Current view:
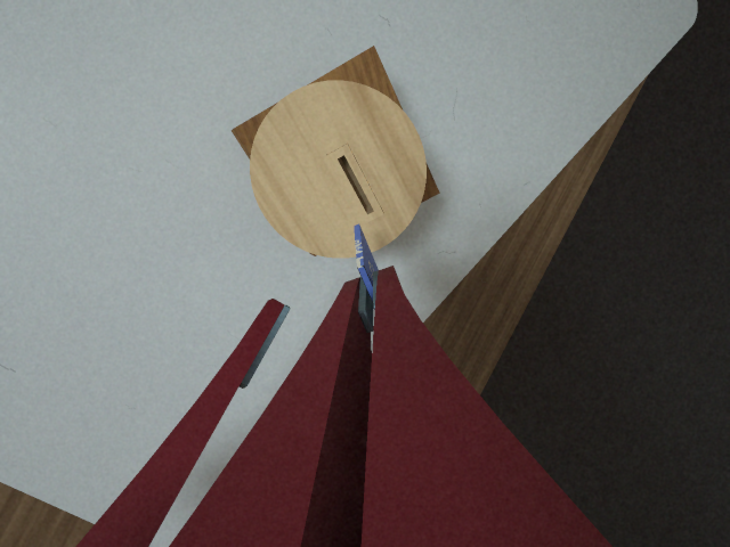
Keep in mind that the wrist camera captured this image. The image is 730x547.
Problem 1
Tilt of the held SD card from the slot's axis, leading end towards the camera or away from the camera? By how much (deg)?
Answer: towards, 3°

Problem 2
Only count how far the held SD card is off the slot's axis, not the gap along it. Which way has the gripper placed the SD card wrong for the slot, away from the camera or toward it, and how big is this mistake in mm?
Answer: Away from the camera, 20 mm.

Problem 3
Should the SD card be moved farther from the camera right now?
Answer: No

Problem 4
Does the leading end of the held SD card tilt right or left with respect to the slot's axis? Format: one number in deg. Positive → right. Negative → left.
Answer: -1

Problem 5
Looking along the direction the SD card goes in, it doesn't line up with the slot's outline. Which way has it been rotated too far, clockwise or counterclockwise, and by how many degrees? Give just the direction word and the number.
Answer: clockwise 7
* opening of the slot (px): (356, 185)
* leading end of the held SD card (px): (368, 252)
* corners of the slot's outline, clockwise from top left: (337, 158), (344, 155), (374, 211), (367, 214)
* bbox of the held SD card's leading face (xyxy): [353, 223, 381, 279]
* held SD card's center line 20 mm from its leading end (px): (372, 279)
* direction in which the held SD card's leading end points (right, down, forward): [-0.06, -0.48, 0.87]
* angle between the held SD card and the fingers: 9°

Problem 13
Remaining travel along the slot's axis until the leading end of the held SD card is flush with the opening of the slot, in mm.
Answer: Can't tell exactly from nearly end-on: about 7 to 25 mm. A look from the side would help.
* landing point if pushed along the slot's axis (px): (366, 233)
